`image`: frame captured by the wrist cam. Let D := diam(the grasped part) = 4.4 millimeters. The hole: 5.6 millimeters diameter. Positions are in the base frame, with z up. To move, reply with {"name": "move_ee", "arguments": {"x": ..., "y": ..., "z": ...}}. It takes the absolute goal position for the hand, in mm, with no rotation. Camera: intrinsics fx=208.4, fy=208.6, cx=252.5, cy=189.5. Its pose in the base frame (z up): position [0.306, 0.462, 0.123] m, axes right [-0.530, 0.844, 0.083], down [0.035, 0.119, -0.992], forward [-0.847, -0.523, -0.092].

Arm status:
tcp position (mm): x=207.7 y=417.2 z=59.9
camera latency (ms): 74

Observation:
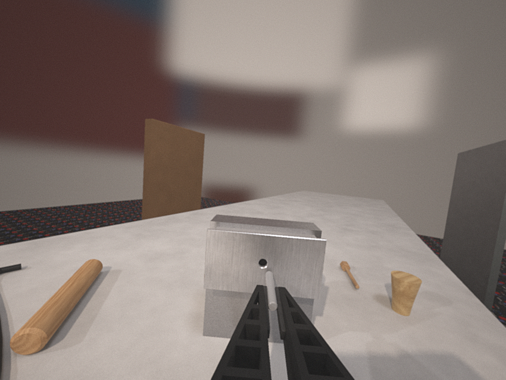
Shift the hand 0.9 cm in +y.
{"name": "move_ee", "arguments": {"x": 207.7, "y": 426.2, "z": 59.9}}

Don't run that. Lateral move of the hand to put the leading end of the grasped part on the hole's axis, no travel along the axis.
{"name": "move_ee", "arguments": {"x": 209.9, "y": 413.5, "z": 65.6}}
